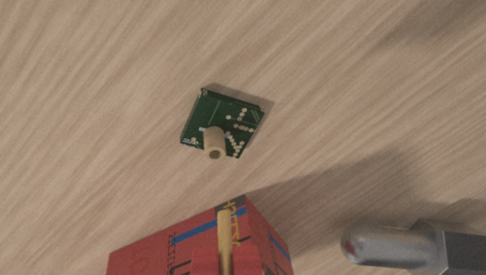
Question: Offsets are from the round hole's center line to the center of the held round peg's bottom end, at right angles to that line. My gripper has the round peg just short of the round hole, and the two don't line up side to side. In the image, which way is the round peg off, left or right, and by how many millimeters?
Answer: Right, 1.3 mm

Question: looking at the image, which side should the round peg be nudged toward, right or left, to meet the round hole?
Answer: left

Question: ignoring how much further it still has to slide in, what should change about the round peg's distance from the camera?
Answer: make it farther

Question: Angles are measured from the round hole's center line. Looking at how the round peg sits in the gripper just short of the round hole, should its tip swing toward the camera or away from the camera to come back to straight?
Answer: Its tip should swing 6° away from the camera.

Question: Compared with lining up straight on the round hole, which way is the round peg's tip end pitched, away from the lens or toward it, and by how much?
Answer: Toward the lens, 6°

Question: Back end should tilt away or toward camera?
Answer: toward

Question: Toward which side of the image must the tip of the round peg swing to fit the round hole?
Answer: Left
